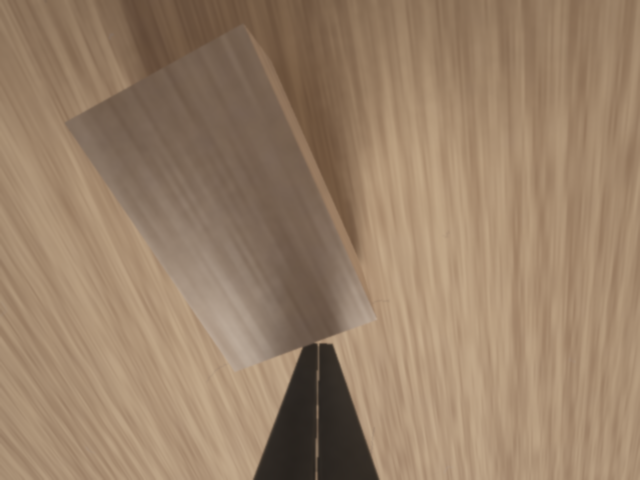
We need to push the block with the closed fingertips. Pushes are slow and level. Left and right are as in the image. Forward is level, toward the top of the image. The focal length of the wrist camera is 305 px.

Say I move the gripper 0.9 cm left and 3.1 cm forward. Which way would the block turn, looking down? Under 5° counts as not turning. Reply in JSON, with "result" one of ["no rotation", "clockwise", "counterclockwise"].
{"result": "no rotation"}

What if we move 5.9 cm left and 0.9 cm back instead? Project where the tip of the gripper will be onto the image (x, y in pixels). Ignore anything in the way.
[134, 385]

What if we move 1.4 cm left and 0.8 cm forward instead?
[271, 343]
